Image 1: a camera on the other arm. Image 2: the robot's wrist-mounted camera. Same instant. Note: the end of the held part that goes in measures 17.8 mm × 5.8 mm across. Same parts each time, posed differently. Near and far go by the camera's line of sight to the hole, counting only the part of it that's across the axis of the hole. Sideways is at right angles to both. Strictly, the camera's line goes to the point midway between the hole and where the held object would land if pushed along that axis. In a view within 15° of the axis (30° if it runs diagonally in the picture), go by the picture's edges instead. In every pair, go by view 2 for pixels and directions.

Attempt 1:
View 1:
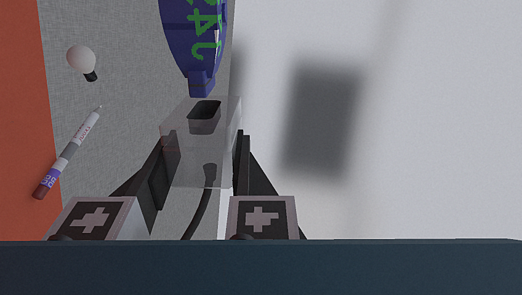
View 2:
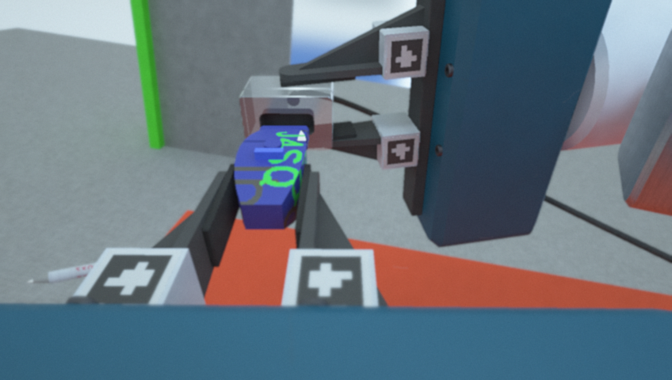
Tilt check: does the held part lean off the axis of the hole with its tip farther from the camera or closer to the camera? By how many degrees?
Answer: 0 degrees
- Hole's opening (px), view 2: [287, 124]
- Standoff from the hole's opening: 6.7 mm

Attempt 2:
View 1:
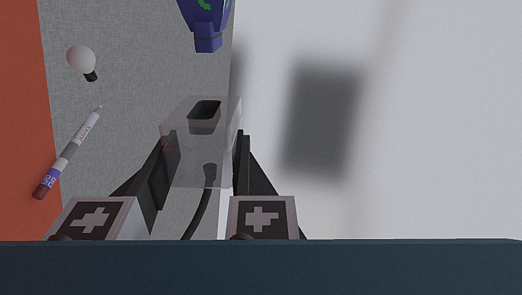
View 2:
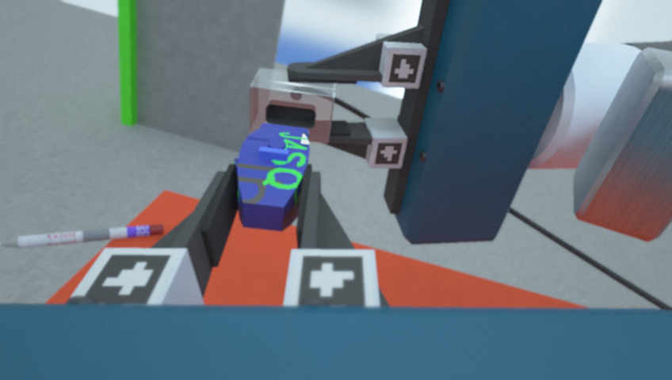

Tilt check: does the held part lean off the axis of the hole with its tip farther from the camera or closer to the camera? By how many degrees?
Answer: 0 degrees
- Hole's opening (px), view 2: [290, 116]
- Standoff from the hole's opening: 21.0 mm

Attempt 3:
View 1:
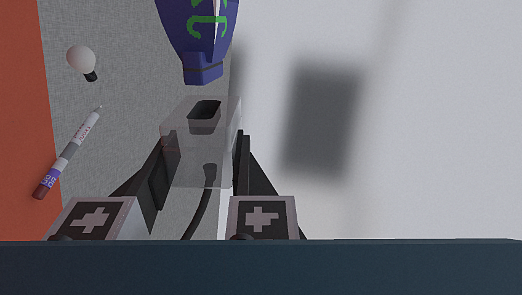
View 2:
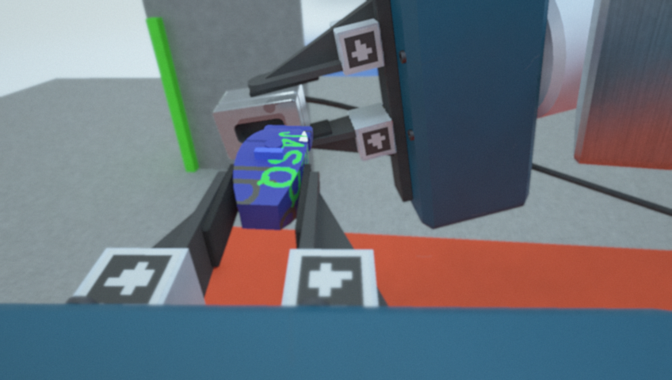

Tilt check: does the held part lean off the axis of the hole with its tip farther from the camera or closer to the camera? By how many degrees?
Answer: Closer, 1 degree
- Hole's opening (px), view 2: [260, 131]
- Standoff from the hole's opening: 14.3 mm

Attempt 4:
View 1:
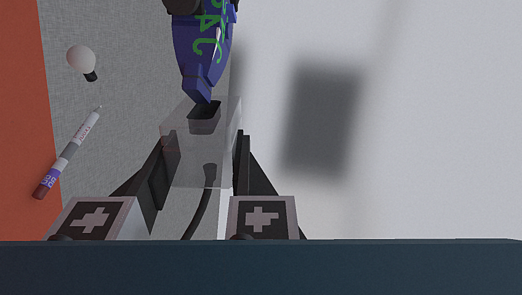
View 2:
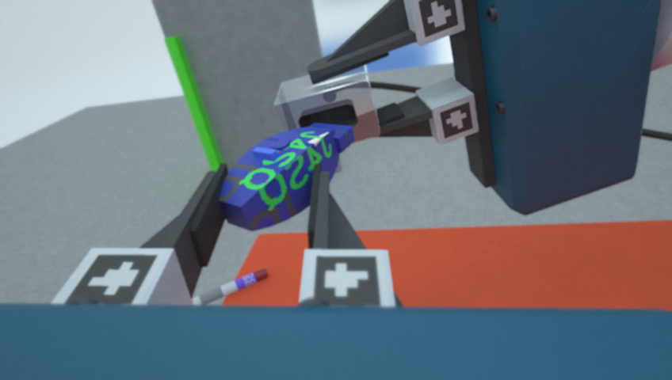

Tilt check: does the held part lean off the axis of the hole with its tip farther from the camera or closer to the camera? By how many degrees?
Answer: Closer, 9 degrees
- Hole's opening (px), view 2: [327, 121]
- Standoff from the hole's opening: 4.9 mm
